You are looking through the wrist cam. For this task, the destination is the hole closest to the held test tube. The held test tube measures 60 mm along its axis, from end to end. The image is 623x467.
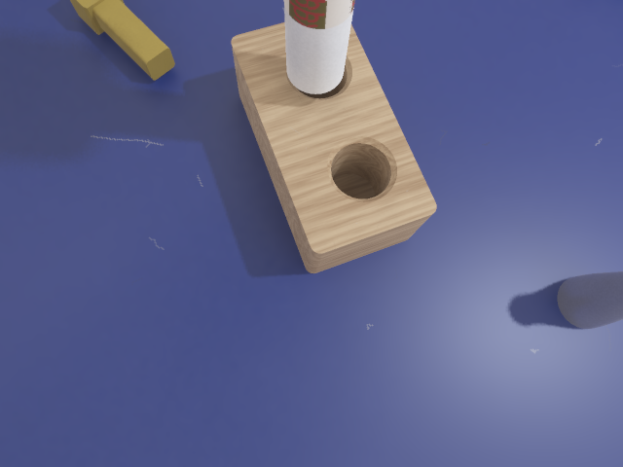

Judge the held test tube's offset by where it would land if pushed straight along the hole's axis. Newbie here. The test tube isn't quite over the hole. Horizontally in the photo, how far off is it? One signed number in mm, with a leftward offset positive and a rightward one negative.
+1.3 mm
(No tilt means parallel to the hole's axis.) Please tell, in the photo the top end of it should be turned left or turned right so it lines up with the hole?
right
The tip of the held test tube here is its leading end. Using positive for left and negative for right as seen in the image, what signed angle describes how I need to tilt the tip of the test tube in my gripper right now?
2°
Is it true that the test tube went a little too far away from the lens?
No
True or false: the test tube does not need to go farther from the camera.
False
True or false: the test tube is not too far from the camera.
True
